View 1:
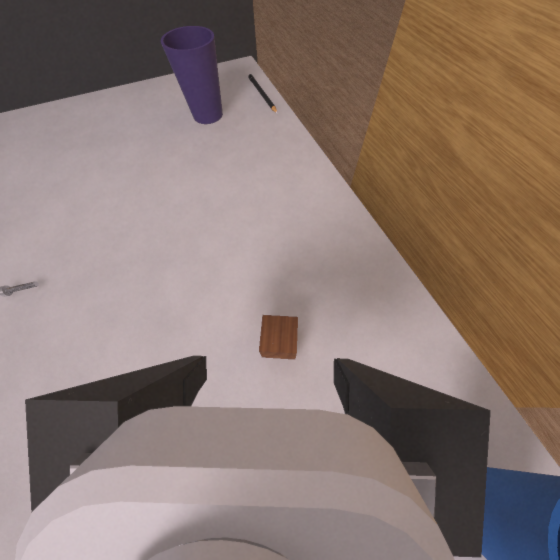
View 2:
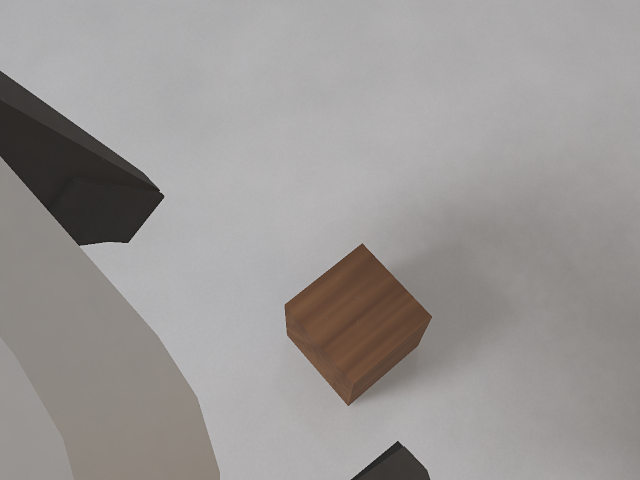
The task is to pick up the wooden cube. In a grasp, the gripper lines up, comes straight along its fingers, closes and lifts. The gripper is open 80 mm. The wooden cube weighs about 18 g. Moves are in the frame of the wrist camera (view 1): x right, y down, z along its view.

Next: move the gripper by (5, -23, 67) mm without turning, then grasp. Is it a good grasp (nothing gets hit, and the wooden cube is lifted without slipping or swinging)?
Yes.

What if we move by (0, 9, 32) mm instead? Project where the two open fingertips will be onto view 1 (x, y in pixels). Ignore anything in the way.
(219, 364) and (324, 366)

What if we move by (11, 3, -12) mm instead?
(219, 379) and (355, 382)

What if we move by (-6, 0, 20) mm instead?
(206, 358) and (318, 360)

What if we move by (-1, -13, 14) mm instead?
(211, 342) and (327, 344)

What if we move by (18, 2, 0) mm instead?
(235, 370) and (362, 373)

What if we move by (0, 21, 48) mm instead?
(223, 373) and (321, 375)

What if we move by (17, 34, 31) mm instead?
(241, 398) and (347, 400)

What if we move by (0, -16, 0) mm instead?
(206, 343) and (333, 345)
